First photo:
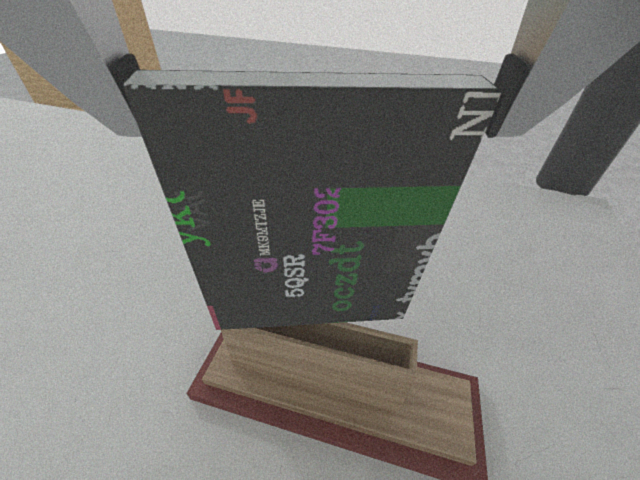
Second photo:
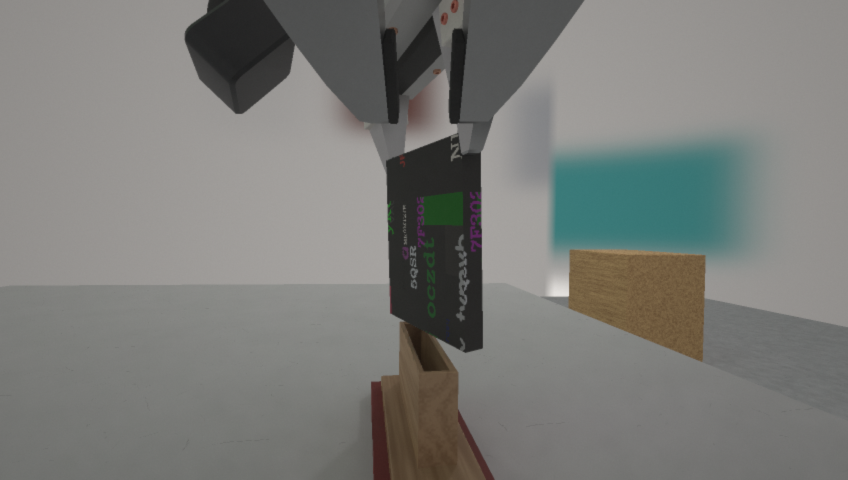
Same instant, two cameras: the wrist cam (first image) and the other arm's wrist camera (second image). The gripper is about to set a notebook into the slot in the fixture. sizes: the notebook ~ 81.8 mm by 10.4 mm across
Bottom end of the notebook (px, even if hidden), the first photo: (311,314)
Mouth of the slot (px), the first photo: (317,331)
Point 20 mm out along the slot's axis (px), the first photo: (317,304)
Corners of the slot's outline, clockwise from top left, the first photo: (238,300), (411,343), (409,368), (227,319)
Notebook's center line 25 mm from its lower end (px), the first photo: (312,280)
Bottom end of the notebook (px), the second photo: (429,328)
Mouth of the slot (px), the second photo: (422,341)
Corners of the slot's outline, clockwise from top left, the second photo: (404,322), (421,322), (450,369), (424,370)
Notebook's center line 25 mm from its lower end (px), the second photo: (428,284)
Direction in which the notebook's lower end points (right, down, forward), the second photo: [0.02, 1.00, 0.06]
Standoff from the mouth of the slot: 6 mm
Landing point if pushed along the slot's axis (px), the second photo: (428,338)
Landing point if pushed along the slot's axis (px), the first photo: (311,321)
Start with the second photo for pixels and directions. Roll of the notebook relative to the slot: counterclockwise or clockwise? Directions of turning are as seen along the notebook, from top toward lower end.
Counterclockwise
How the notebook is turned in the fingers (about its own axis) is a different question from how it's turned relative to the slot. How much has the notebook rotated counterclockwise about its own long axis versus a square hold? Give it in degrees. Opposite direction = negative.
+5.2
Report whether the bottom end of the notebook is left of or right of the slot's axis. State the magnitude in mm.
Right, 3 mm
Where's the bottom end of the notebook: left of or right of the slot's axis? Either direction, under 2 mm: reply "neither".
Right
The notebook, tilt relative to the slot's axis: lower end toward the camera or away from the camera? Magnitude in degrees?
Away, 2.1 degrees
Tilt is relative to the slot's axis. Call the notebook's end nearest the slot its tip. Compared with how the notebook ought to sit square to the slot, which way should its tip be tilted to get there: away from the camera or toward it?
Toward it
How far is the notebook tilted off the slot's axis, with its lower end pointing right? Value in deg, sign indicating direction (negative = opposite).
+1.9
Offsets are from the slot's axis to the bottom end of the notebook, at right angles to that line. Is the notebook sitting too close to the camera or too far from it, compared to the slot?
Too far
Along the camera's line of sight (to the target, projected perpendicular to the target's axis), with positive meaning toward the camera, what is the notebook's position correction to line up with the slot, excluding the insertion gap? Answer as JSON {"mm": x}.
{"mm": 5}
